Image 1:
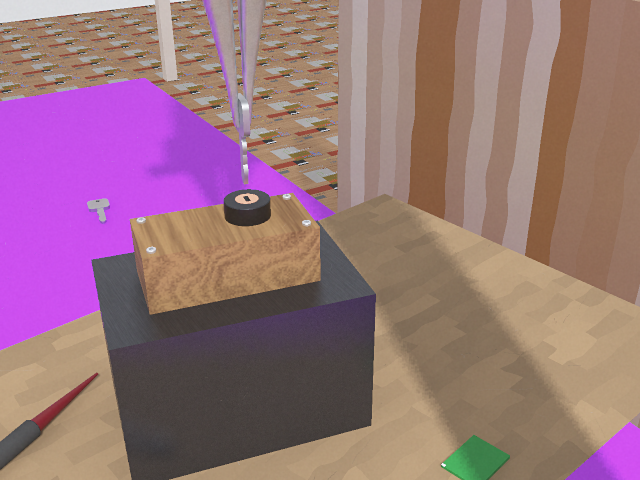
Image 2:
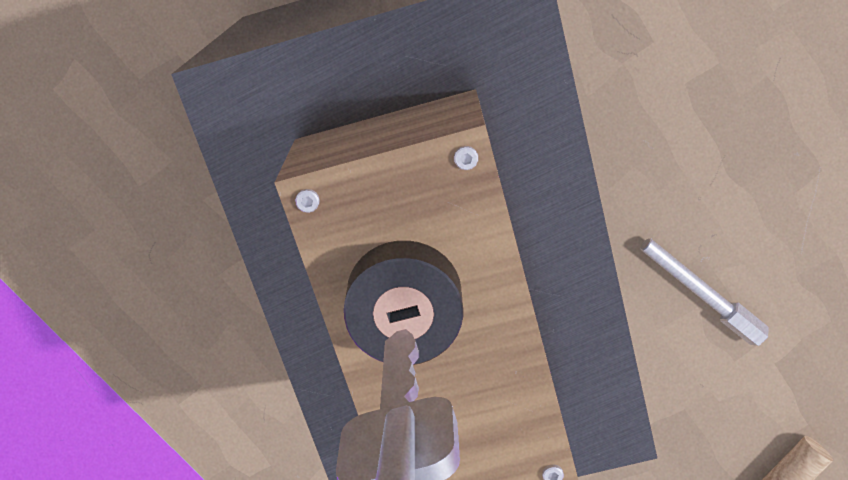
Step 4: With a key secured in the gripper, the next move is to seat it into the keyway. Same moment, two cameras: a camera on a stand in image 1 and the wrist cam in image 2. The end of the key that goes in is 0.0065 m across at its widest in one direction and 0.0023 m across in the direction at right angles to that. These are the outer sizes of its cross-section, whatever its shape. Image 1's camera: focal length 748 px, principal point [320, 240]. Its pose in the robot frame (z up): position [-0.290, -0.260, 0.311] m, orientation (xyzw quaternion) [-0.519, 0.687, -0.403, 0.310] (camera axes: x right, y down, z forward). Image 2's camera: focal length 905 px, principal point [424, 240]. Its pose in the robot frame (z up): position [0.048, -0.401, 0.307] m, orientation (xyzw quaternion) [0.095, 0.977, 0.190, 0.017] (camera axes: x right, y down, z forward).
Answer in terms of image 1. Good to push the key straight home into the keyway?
Yes. It's lined up and straight, so push it straight in.
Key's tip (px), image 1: [245, 183]
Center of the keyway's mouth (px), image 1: [246, 198]
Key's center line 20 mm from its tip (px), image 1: [243, 148]
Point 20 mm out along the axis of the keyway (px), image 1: [244, 164]
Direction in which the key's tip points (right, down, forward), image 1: [0.01, 0.88, 0.48]
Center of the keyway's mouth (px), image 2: [403, 314]
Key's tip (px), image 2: [402, 335]
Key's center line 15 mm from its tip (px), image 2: [401, 373]
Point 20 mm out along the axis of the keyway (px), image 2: [401, 362]
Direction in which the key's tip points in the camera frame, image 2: [0.00, -0.38, 0.93]
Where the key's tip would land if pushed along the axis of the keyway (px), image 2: [403, 314]
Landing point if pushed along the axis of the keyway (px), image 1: [246, 198]
